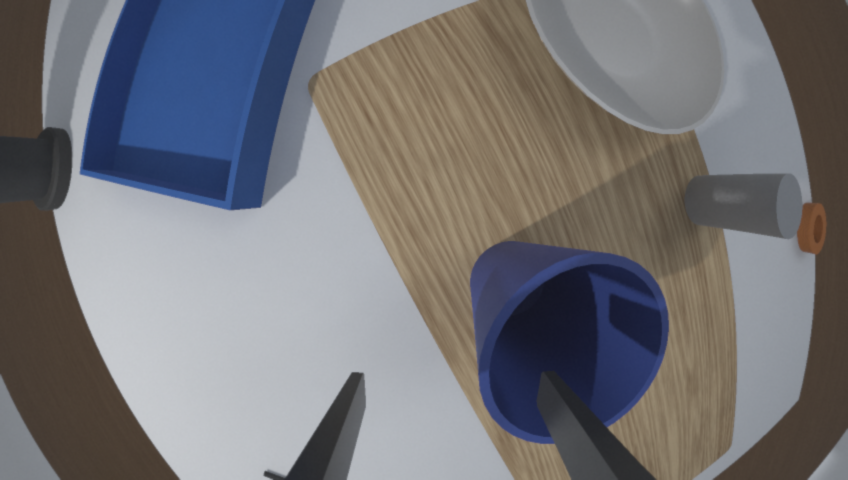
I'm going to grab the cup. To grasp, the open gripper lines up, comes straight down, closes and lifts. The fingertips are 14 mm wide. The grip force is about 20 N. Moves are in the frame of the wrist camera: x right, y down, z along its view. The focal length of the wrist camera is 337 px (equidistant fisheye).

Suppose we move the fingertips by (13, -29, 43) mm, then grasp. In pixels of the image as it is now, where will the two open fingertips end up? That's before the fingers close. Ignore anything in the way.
(410, 284) and (539, 285)

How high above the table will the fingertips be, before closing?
65 mm

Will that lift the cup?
Yes.
